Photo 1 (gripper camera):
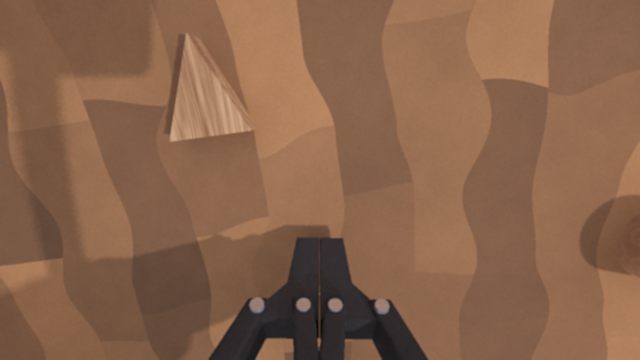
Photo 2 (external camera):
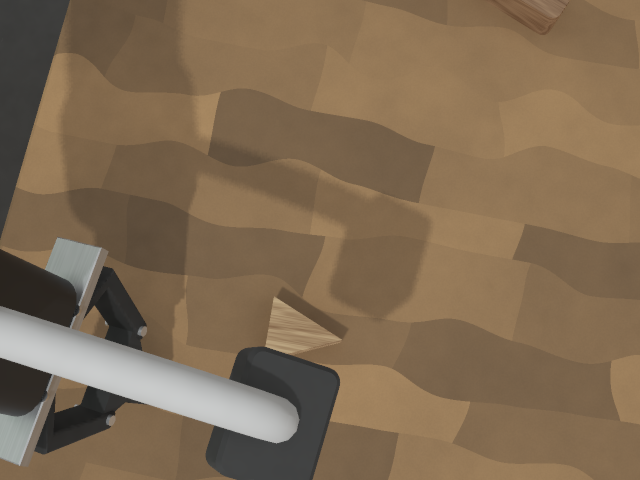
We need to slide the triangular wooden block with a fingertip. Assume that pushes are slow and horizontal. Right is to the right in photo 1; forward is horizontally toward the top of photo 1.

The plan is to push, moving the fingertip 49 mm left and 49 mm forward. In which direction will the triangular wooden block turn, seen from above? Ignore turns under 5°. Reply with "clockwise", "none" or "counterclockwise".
clockwise

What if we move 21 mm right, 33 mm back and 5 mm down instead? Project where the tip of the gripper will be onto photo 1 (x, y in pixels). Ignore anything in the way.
(364, 307)

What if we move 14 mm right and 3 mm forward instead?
(352, 240)
